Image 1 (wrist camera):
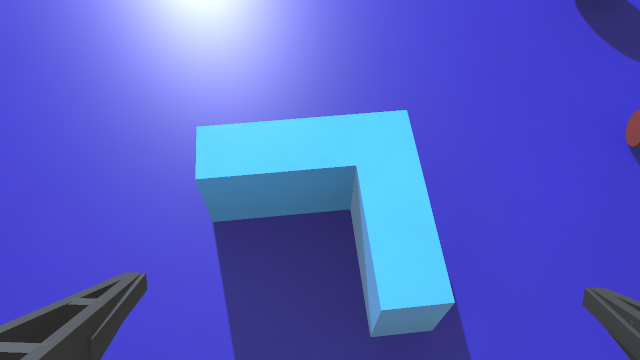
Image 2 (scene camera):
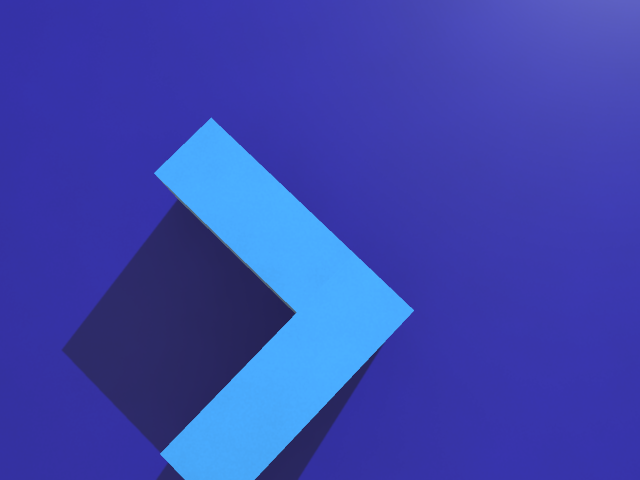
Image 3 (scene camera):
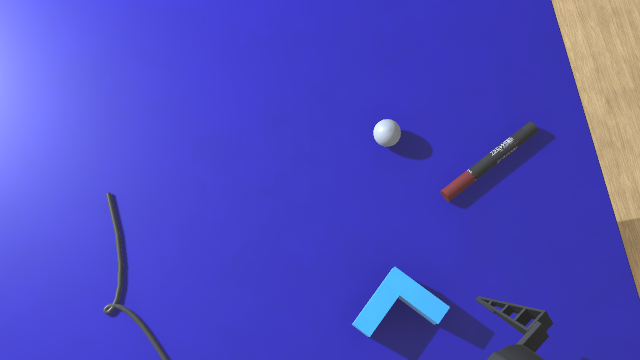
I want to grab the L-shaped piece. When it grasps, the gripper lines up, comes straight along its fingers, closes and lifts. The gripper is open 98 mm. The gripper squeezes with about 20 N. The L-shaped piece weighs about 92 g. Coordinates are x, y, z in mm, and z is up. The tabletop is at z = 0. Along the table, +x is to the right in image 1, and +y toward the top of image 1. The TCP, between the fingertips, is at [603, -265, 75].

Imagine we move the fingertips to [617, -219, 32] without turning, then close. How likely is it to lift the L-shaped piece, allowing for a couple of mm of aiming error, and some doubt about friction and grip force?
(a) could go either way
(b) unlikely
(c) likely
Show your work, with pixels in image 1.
Open fingertips: [247, 195] and [530, 204]
Their height above the table: 32 mm
Way in: clear.
The fingers overlap it by 5 mm from their tips.
Width at the pads: 23 mm
Once gripped, the pads press on it about 10° from head-on.
Weight: about 92 g
Center of mass: [339, 198]
The pads can hold that.
Answer: c
